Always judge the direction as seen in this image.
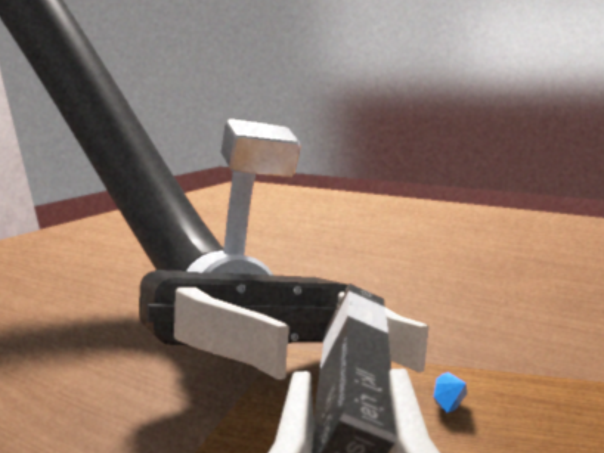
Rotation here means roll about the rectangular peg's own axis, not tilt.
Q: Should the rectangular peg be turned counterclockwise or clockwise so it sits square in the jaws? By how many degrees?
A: counterclockwise, 27 degrees
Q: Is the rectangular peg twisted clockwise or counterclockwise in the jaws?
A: clockwise
